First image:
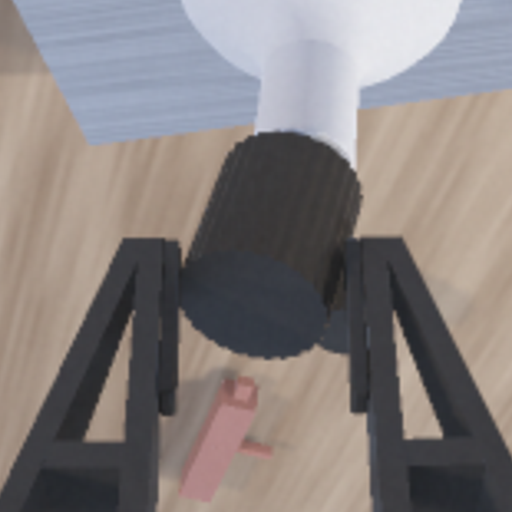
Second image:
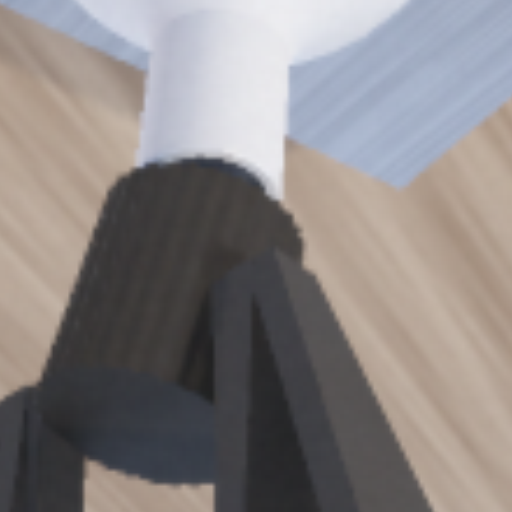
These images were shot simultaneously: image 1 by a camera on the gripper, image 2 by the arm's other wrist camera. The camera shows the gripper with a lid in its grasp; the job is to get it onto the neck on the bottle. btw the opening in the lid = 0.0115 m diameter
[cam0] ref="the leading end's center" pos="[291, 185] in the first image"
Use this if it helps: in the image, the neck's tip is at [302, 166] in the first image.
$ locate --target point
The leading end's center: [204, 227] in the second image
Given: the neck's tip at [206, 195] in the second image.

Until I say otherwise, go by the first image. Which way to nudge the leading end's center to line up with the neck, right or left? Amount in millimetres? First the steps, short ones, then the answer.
Leading end at [291, 185], neck at [302, 166]
Gap along the axis ≈ 1.9 mm
Pushed straight on, it lands at [293, 172]
Its miss has a component of 9.1 px left
Scale that way ≈ 9.3 px/mm
Offset = 9.1 / 9.3 = 1.0 mm
Answer: 1.0 mm right

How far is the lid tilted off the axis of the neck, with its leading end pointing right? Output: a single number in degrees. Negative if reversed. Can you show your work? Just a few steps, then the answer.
Leading end at [291, 185]
10 mm back along its center line: [269, 251]
If it were straight, that would be at [285, 259]
The difference has a component of 16.0 px left
At about 9.82 px/mm, that's 16.0 / 9.82 = 1.6 mm
Its rear end leans asin(1.6 / 10) = 9° that way, so its leading end points right
Answer: 9

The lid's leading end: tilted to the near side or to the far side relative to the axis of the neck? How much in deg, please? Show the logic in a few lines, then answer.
Leading end at [291, 185]
10 mm back along its center line: [269, 251]
If it were straight, that would be at [285, 259]
The difference has a component of 5.2 px to the near side
At about 6.09 px/mm, that's 5.2 / 6.09 = 0.9 mm
Its rear end leans asin(0.9 / 10) = 5° that way, so its leading end points to the far side
Answer: 5 deg to the far side
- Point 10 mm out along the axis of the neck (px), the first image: [296, 239]
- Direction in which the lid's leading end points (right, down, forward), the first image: [0.25, -0.60, 0.76]
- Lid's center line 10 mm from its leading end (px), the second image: [168, 338]
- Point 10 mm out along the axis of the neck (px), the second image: [196, 305]
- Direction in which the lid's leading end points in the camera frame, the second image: [0.28, -0.74, 0.61]
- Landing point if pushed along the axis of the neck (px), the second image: [206, 207]
